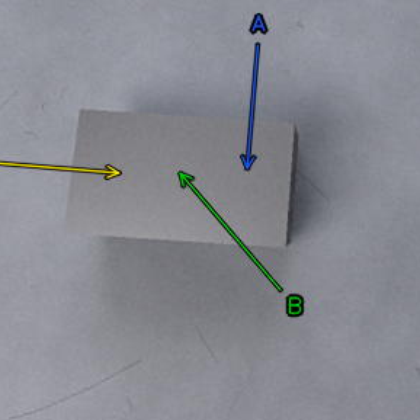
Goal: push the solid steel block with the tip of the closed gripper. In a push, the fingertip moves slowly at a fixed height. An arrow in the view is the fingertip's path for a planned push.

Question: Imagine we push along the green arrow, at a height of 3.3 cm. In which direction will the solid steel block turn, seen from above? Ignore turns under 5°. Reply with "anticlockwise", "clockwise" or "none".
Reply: anticlockwise
